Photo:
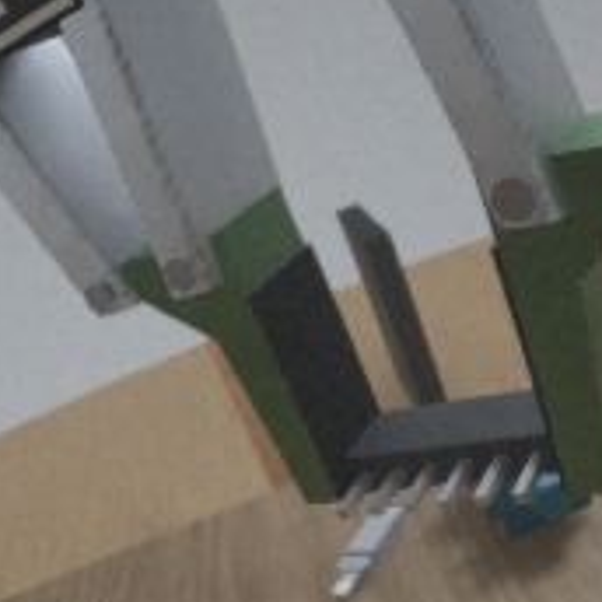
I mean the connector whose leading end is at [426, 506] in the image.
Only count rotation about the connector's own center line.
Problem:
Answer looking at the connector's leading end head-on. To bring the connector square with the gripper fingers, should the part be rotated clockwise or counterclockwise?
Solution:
clockwise
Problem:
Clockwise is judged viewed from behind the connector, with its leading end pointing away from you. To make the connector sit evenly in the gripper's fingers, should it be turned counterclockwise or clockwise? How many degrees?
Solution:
counterclockwise, 4°
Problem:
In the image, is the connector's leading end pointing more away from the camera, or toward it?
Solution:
toward
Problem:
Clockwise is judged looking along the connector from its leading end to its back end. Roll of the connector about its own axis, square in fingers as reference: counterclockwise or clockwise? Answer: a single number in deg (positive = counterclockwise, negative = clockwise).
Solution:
4
